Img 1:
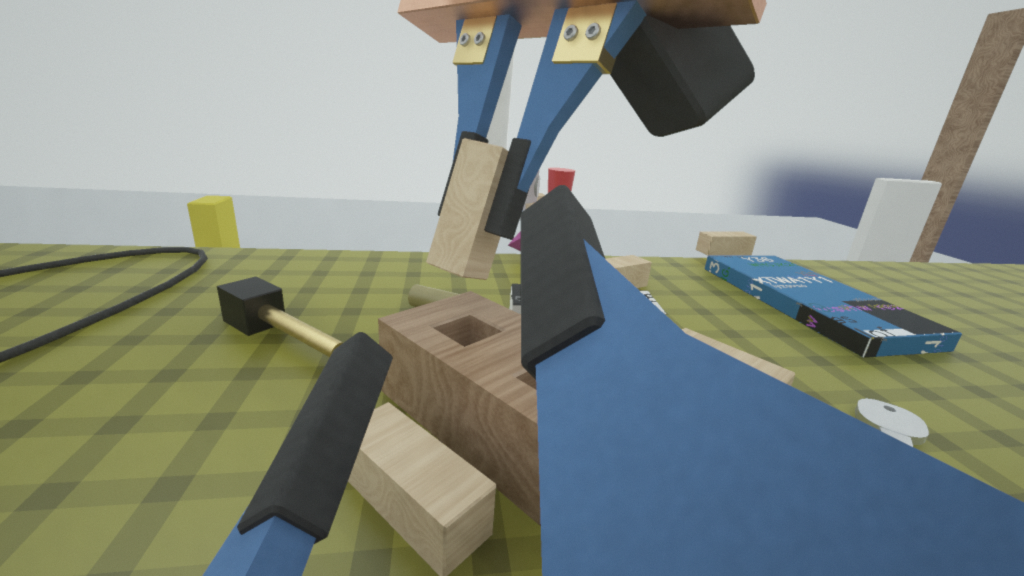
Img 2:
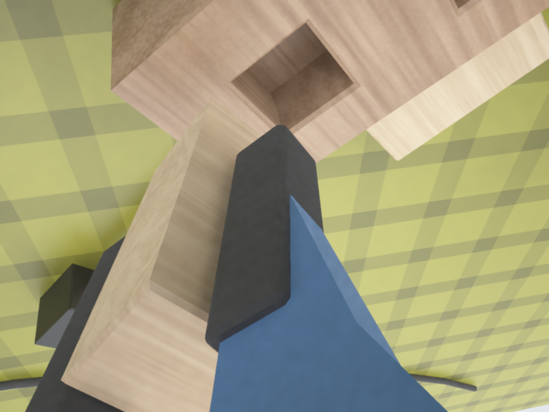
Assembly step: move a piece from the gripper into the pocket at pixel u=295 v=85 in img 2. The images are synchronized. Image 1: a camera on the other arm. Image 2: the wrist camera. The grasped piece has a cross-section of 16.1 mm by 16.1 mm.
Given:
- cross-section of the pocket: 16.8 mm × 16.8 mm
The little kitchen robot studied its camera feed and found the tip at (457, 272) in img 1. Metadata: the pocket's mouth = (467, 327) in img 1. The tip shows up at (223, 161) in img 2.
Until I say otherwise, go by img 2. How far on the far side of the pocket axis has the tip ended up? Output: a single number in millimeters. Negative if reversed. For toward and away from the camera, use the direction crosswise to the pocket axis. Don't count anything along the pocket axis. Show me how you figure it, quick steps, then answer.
Img 2: tip at (223, 161), pocket at (295, 85)
Img 1: tip at (457, 272), pocket at (467, 327)
Let g be the gap along the axis, d the offset away from img 2's camera, and s the offset to the right in img 2
s ≈ -15.7 mm
In img 2 it looks 7.0 mm out along the axis: 0.6 g + 0.79 d + 0.11 s = 7.0
In img 1 it looks 19.5 mm out along the axis: 0.89 g - 0.13 d - 0.44 s = 19.5
Solving: g = 14.2 mm, d = 0.3 mm
=> 0.3

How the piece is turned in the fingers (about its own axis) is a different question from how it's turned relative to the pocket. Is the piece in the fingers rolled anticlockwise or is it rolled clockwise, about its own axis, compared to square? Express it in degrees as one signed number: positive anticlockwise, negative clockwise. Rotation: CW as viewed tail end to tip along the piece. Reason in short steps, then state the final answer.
Across its tip, its midline runs from (185, 135) to (259, 186)
Square in the fingers, that would run from (192, 128) to (252, 192)
So it's rolled about 13° anticlockwise
=> 13

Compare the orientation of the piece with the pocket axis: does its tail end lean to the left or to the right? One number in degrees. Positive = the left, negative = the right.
8

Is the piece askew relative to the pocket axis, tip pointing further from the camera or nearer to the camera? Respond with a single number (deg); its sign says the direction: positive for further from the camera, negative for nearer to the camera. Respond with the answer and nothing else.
18

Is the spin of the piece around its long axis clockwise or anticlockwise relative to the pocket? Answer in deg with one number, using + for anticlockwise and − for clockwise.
13

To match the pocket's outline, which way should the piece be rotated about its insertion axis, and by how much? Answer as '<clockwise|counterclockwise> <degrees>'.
clockwise 13
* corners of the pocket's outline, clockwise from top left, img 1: (432, 325), (470, 312), (503, 329), (464, 345)
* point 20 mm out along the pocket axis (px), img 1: (469, 271)
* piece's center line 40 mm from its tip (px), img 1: (490, 161)
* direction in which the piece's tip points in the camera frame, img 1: [-0.31, 0.95, 0.11]
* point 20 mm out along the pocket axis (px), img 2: (323, 158)
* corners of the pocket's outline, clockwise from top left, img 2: (231, 84), (307, 24), (355, 85), (284, 136)
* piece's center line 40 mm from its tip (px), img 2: (184, 343)
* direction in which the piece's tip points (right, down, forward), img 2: [0.01, -0.53, 0.85]
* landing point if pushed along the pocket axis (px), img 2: (213, 109)
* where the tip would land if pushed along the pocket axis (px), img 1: (456, 308)

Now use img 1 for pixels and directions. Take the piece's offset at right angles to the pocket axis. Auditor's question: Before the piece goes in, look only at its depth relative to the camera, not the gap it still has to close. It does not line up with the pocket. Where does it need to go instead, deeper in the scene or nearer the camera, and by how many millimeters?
Nearer the camera, 15.1 mm

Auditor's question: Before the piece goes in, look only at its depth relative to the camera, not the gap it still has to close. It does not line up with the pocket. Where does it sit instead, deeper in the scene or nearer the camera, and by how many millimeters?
Deeper in the scene, 15.1 mm
